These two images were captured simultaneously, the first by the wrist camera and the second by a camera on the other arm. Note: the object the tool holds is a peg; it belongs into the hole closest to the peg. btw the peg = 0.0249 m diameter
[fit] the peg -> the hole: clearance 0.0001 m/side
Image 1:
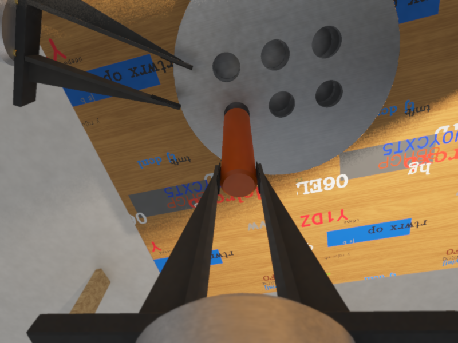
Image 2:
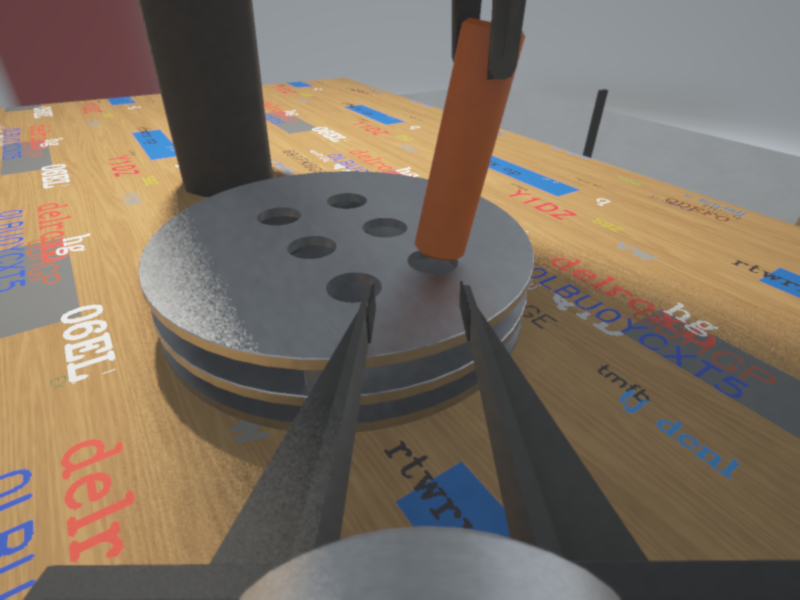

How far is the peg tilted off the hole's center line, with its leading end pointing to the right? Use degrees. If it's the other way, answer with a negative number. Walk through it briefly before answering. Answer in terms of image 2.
Leading end at (438, 251)
50 mm back along its center line: (464, 147)
If it were straight, that would be at (446, 147)
The difference has a component of 18.1 px to the right
At about 2.33 px/mm, that's 18.1 / 2.33 = 7.8 mm
Its rear end leans asin(7.8 / 50) = 9° that way, so its leading end points to the left
Answer: -9

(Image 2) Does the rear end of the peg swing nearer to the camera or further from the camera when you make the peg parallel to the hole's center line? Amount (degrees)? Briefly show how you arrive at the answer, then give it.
If it were straight, the peg would be seen about 62° from end-on
It's seen about 67° from end-on
Its rear end leans 67 - 62 = 5° further from the camera, so its leading end points nearer to the camera
Answer: 5° nearer

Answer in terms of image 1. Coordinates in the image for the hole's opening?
(236, 114)

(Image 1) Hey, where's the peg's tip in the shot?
(236, 119)

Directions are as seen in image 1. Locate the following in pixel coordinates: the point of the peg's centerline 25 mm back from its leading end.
(237, 131)

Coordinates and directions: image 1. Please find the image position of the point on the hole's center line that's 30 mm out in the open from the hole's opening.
(237, 124)

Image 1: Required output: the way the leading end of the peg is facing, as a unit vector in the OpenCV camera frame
[0.01, -0.62, 0.79]

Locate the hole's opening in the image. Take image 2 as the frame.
(432, 260)

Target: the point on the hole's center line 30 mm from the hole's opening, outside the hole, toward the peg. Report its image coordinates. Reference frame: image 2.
(436, 203)

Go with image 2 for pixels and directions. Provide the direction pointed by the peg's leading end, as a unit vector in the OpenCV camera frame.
[-0.18, 0.85, 0.50]

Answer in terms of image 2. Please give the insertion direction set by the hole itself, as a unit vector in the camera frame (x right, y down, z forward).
[-0.02, 0.82, 0.57]

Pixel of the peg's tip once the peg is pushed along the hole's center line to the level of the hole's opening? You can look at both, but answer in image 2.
(437, 260)

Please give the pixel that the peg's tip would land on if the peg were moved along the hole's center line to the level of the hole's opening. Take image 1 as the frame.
(236, 117)
